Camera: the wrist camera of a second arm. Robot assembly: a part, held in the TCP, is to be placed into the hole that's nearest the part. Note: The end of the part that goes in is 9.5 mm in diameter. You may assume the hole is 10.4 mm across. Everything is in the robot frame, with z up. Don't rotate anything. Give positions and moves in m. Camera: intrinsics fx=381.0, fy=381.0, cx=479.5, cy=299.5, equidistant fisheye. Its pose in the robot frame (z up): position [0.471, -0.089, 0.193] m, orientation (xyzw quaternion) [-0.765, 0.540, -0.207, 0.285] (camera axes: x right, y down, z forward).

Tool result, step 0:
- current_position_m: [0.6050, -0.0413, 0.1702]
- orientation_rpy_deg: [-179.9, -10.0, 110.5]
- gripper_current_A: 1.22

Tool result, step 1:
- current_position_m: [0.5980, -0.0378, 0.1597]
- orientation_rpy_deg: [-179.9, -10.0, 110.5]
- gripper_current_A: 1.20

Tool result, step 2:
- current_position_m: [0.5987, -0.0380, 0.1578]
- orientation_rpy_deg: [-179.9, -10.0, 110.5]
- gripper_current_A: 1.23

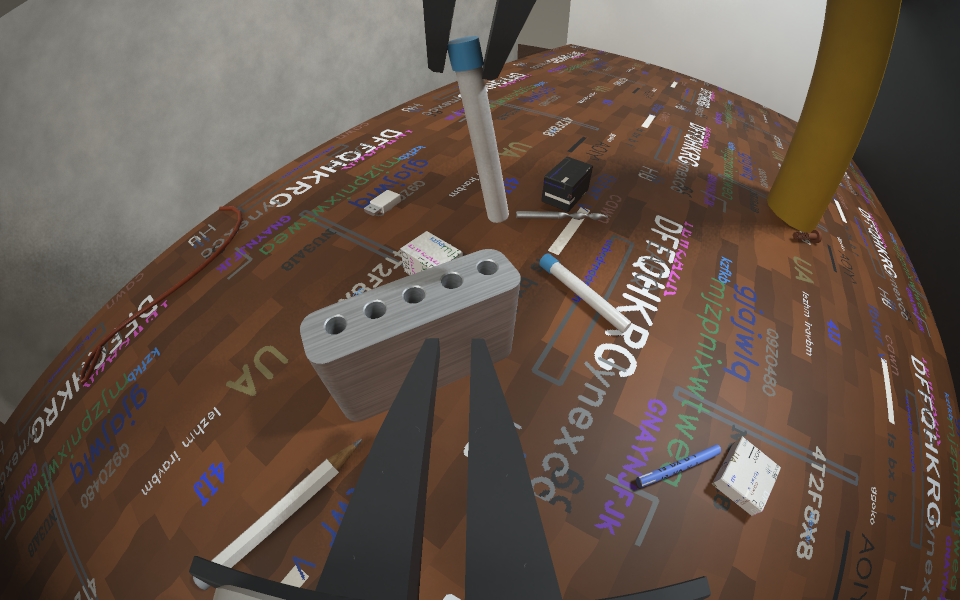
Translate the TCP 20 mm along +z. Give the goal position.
[0.5987, -0.0380, 0.1778]

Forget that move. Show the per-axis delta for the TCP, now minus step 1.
[0.0007, -0.0002, -0.0019]
